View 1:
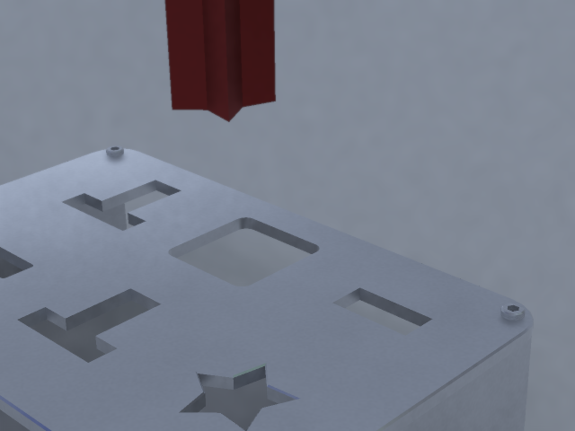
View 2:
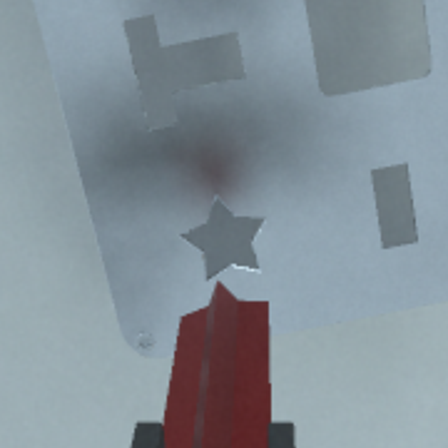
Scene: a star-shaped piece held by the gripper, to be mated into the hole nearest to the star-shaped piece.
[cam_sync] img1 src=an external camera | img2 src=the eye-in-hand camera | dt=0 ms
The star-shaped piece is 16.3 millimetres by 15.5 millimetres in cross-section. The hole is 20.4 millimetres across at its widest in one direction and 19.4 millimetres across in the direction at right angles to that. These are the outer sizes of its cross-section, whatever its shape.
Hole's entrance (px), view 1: (237, 394)
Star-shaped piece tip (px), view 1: (222, 98)
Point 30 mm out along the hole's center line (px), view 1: (230, 245)
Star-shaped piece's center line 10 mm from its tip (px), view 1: (219, 39)
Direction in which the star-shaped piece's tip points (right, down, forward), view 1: [0.01, 0.86, 0.51]
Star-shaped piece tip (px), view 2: (227, 322)
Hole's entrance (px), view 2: (225, 241)
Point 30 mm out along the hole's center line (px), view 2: (228, 278)
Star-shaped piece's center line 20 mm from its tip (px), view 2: (224, 372)
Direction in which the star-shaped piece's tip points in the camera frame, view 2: [0.00, -0.45, 0.89]
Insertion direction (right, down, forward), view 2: [-0.05, -0.37, 0.93]
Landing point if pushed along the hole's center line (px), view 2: (223, 242)
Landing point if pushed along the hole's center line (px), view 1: (236, 396)
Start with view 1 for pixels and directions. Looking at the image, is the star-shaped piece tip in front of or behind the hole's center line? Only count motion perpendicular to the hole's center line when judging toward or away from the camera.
In front
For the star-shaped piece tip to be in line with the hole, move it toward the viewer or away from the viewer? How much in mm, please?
Away, 0.6 mm
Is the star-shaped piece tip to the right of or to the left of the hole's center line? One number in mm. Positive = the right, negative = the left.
-0.3
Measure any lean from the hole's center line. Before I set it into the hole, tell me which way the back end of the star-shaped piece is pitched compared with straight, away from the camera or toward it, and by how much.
Toward the camera by 6°
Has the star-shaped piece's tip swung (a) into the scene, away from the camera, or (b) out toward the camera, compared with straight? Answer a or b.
a
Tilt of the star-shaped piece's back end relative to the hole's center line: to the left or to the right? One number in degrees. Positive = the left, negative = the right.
0
